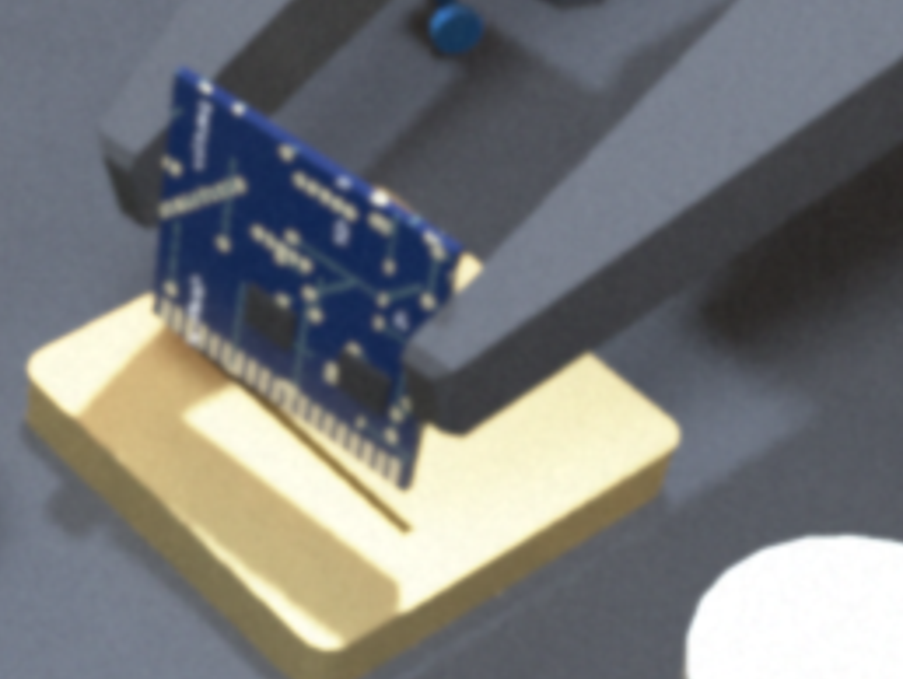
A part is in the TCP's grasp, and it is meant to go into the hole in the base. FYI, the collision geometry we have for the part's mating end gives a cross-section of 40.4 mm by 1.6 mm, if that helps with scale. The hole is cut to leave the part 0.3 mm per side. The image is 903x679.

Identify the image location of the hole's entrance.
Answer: (295, 430)

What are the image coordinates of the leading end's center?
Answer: (278, 399)

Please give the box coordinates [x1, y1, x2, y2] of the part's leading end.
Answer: [151, 309, 412, 495]

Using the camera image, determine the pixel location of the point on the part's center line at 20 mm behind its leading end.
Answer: (297, 272)

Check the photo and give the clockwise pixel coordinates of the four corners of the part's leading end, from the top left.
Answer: (151, 315), (160, 309), (412, 488), (403, 495)

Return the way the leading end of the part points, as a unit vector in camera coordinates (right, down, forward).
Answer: [0.00, 0.64, 0.77]

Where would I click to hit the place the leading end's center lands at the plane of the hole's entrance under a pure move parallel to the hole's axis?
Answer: (267, 461)

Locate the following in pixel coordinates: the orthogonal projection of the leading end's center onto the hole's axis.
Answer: (307, 368)

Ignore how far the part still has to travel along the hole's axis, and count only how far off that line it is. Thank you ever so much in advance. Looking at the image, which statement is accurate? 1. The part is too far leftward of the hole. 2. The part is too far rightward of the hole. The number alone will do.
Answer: 1

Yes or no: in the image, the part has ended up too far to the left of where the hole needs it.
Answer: Yes

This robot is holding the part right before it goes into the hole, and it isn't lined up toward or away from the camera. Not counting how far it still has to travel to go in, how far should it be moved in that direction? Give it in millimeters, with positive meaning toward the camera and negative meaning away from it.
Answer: -6.0 mm

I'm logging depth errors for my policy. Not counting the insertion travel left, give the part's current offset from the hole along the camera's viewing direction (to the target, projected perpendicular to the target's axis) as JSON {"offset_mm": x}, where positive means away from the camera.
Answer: {"offset_mm": -6.0}

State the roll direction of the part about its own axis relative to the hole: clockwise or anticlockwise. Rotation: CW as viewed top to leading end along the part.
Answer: anticlockwise

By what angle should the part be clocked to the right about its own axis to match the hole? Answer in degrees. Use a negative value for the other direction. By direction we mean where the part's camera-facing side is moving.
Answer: -6.3

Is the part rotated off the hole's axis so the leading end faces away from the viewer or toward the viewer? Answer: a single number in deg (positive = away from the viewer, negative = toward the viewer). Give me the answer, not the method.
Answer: -0.6
